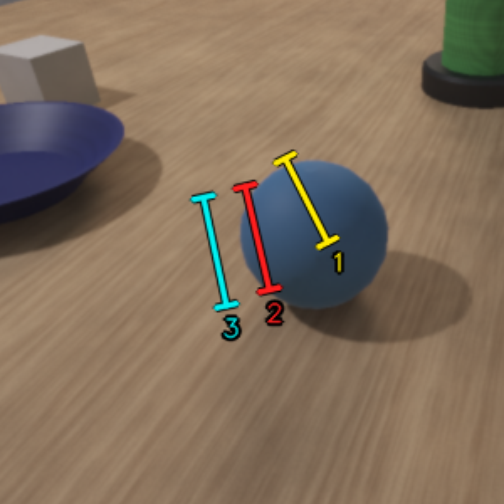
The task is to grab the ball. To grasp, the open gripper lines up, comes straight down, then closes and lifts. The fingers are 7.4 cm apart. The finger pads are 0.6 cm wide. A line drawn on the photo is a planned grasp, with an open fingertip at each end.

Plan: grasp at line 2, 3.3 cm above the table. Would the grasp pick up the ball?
No.
